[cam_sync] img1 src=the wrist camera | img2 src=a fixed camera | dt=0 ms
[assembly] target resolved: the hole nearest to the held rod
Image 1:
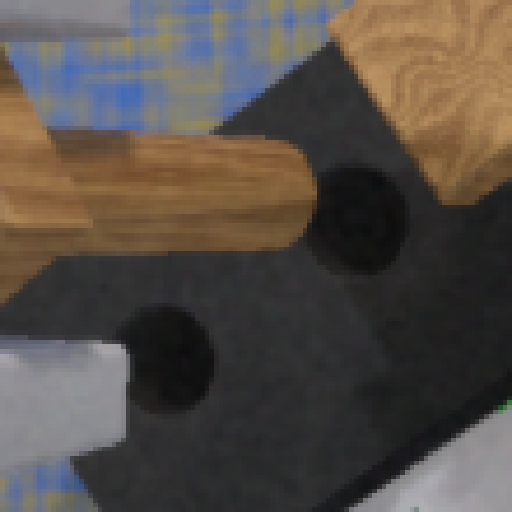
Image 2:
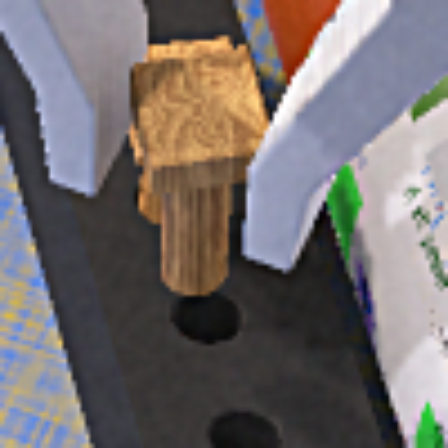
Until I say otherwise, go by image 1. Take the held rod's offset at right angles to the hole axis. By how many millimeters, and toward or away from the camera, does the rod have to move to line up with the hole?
2.6 mm toward the camera.
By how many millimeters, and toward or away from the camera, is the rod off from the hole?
2.6 mm away from the camera.
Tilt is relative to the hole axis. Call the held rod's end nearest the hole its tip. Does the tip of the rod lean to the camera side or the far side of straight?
It leans to the camera side, by 12.2°.
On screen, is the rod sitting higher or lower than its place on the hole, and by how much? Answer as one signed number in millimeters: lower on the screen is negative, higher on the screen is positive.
+2.0 mm
